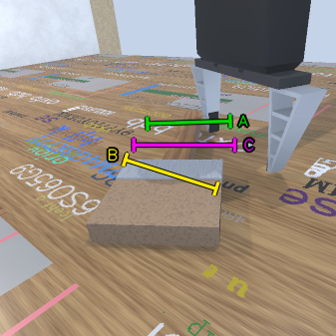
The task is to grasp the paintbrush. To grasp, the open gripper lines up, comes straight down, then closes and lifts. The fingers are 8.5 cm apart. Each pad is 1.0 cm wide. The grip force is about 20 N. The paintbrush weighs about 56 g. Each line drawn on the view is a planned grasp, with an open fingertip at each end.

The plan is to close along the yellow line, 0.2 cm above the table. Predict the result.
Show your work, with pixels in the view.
Open fingertips: (125, 159) and (216, 188)
Way in: a finger hits the paintbrush at (212, 177).
Answer: A finger hits the paintbrush on the way in.
